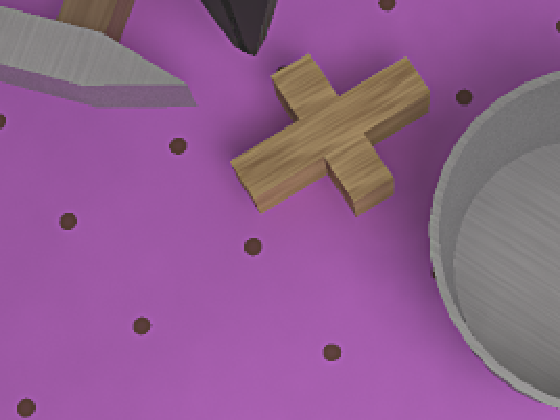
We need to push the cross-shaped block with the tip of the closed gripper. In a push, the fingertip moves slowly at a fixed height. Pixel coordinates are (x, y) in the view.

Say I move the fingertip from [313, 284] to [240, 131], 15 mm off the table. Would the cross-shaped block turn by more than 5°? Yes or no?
Yes
